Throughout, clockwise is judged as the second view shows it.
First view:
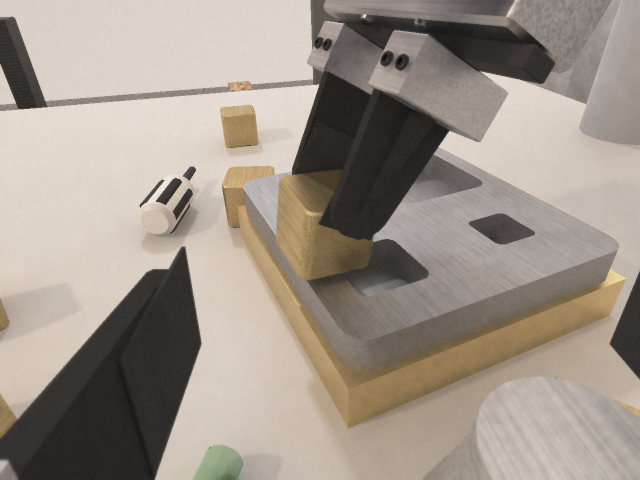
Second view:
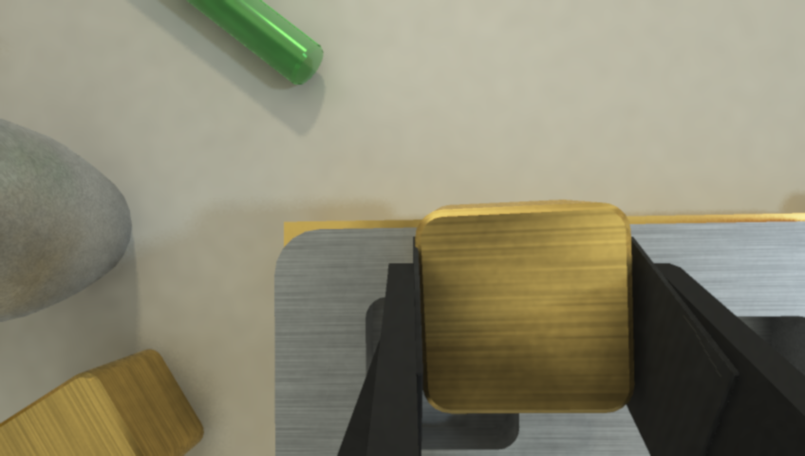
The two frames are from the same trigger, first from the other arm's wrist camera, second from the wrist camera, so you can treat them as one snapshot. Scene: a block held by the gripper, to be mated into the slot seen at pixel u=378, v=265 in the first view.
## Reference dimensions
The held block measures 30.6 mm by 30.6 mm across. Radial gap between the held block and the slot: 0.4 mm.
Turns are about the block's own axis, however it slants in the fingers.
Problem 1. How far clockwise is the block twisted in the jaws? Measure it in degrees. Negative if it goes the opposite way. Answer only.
-3
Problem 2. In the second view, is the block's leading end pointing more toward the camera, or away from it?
away
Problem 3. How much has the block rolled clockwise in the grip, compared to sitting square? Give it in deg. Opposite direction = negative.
-3
